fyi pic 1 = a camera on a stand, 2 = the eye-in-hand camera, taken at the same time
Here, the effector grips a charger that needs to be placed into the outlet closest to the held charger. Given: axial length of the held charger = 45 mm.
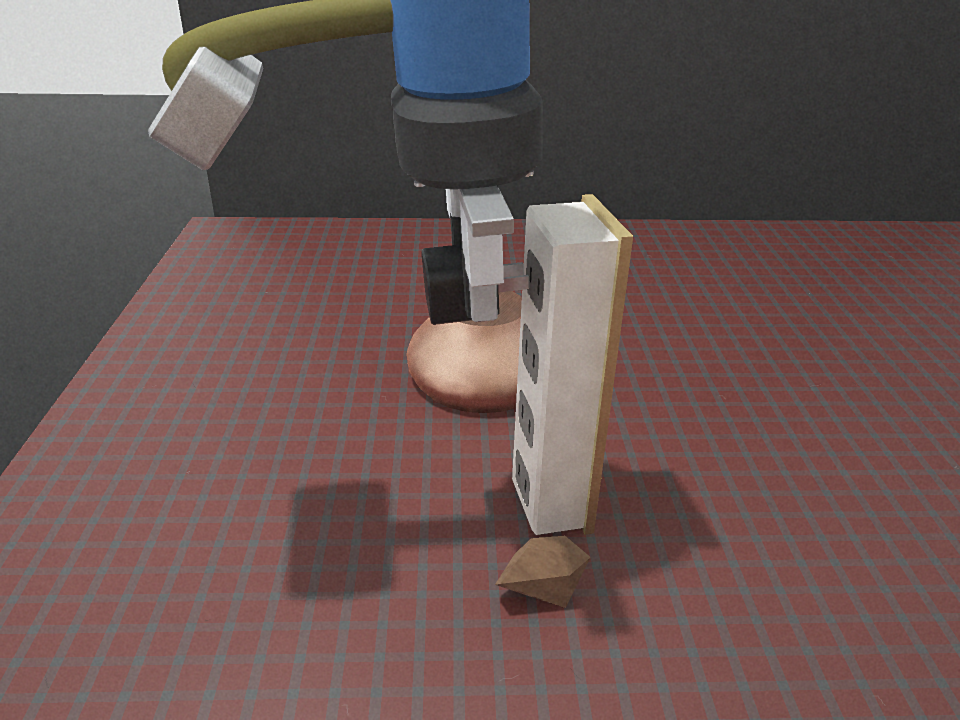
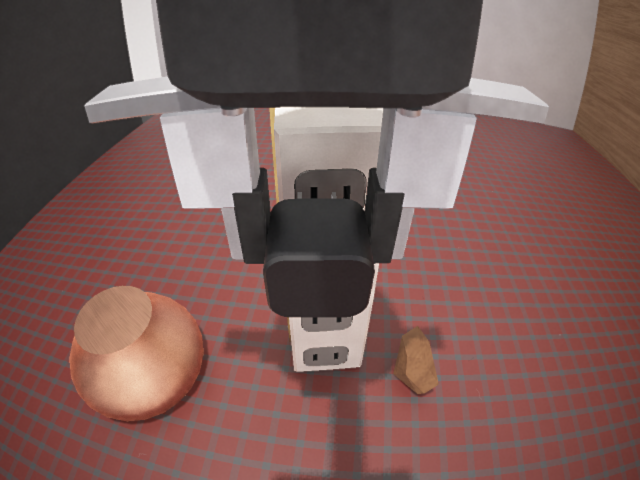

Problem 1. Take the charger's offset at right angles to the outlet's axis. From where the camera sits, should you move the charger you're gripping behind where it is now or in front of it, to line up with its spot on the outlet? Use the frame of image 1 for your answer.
In front
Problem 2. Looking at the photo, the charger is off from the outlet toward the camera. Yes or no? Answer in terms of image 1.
No
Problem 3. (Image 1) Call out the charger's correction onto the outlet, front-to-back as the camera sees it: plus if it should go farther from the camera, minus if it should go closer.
-4.8 mm
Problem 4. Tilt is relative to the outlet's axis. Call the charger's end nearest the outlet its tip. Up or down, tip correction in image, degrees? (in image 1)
Down 2°
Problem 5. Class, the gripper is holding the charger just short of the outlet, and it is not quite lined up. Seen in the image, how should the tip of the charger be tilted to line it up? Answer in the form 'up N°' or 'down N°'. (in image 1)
down 2°
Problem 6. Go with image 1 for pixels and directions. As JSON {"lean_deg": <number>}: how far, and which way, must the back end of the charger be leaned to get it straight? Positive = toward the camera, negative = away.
{"lean_deg": 5}
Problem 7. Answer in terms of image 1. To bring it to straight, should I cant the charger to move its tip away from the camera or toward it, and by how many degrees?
Tip away from the camera, 5°
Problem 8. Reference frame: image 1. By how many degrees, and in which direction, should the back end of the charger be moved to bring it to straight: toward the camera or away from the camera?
5°, toward the camera
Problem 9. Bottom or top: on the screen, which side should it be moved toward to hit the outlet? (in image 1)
bottom
